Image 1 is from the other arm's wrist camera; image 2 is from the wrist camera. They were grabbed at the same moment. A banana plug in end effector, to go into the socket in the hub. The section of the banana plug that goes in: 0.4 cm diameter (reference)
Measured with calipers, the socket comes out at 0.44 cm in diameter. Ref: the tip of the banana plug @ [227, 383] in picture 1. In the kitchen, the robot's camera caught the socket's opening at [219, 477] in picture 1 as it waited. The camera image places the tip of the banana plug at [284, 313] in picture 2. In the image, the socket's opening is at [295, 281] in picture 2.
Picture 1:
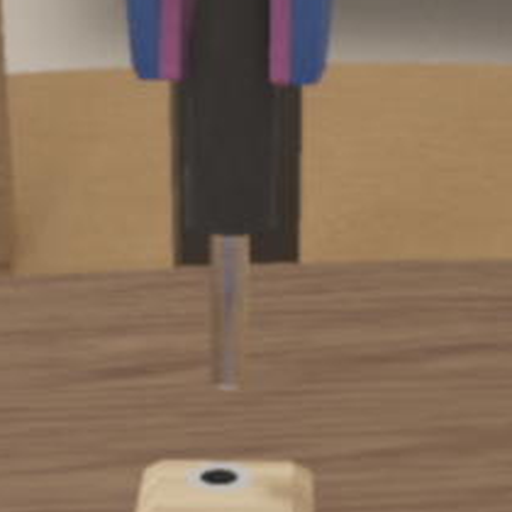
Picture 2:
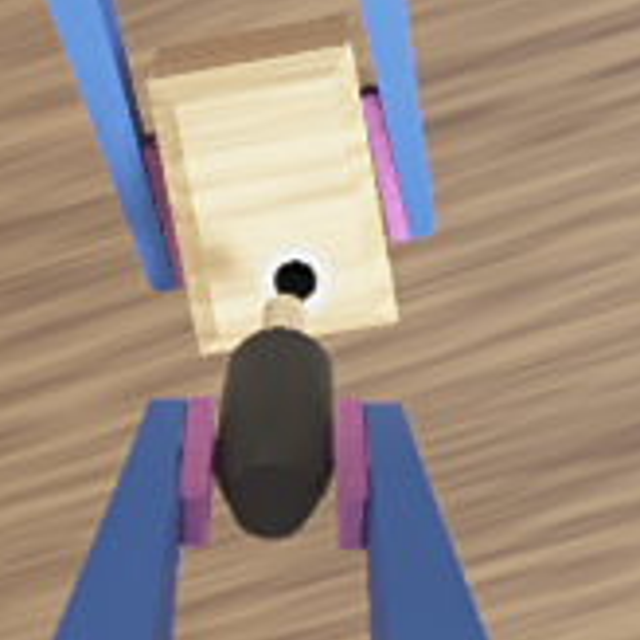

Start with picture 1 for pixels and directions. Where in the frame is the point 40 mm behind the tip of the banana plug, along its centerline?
[233, 13]
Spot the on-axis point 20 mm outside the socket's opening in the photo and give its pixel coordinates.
[218, 309]
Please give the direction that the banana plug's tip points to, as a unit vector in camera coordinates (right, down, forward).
[-0.01, 0.88, 0.47]
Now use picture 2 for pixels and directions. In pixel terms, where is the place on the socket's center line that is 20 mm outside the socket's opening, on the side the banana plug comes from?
[296, 346]
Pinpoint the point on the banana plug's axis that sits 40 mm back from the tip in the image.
[272, 478]
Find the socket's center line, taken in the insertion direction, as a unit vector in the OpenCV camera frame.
[0.03, -0.32, 0.95]
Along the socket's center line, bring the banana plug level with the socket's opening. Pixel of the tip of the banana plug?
[284, 277]
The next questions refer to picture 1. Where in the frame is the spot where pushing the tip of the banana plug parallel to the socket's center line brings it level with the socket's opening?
[227, 479]
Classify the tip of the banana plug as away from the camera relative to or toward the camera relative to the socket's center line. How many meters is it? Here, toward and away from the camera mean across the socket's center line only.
Toward, 0.0006 m
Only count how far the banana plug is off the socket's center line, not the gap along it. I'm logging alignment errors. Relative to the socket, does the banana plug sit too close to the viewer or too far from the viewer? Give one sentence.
It sits too close to the viewer.
